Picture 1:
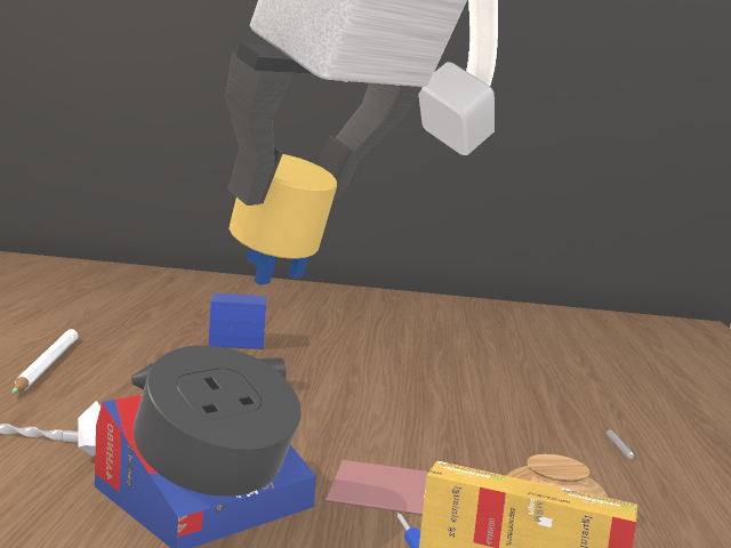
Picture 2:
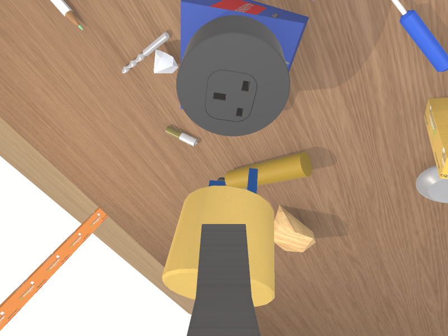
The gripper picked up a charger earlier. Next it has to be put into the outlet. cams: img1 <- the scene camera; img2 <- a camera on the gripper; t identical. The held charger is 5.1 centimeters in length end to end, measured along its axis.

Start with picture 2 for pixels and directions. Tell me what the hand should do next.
Tilt the charger's tail end 5° to the right, pivoting on its tip. Turn it 8° clockwise, as seen from its tail end. Shift the charger 3.0 mm to the left and 1.1 mm toward the viewer. Then guide it straight in.
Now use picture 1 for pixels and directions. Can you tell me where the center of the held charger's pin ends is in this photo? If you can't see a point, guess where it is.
(265, 270)
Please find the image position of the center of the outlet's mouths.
(219, 392)
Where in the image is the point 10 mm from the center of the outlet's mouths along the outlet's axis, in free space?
(224, 377)
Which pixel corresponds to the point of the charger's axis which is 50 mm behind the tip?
(291, 171)
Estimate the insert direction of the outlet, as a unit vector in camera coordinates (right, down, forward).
[-0.33, 0.83, 0.45]
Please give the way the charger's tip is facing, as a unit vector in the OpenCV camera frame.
[-0.28, 0.88, 0.39]
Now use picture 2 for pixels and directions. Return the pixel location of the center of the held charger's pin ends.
(232, 184)
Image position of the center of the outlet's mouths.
(230, 98)
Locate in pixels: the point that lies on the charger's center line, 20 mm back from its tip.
(227, 218)
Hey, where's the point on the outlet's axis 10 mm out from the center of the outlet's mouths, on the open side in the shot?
(229, 106)
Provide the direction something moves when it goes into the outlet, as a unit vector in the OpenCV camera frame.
[0.04, -0.75, 0.66]
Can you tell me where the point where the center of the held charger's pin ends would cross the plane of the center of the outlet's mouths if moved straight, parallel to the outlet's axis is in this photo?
(234, 99)
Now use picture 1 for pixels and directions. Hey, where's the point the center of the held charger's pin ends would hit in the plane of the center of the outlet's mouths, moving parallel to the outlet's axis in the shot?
(221, 396)
